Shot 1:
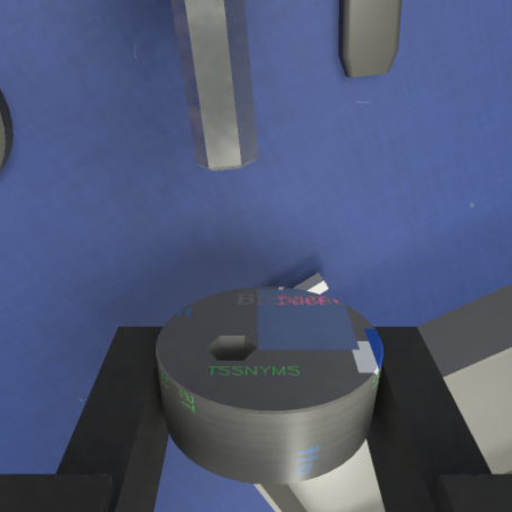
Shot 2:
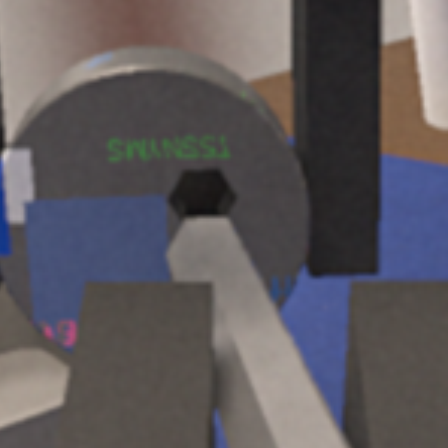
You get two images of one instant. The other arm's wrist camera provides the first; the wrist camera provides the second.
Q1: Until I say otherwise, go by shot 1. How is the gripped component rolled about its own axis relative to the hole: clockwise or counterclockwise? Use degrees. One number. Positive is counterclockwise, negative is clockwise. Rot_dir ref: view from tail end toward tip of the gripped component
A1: -1

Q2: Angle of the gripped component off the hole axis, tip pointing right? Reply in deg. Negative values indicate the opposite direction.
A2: 6

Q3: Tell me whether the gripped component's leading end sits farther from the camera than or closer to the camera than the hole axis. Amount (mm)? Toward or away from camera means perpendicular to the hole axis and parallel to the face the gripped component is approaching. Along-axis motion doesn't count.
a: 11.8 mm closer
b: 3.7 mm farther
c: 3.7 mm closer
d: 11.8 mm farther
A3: c
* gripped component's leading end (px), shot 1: (227, 163)
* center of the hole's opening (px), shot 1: (231, 347)
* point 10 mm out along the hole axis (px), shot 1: (230, 300)
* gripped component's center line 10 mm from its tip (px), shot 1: (217, 84)
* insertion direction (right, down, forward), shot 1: [0.00, 0.84, 0.55]
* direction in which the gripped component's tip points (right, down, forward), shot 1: [0.10, 0.84, 0.54]
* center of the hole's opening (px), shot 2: (202, 198)
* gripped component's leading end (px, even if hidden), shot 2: (206, 250)
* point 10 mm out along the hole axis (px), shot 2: (204, 219)
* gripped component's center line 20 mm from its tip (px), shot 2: (233, 315)
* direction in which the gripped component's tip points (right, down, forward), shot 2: [-0.16, -0.36, 0.92]
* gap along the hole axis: 34.1 mm
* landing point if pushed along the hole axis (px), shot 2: (198, 172)
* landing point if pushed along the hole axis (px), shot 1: (233, 358)
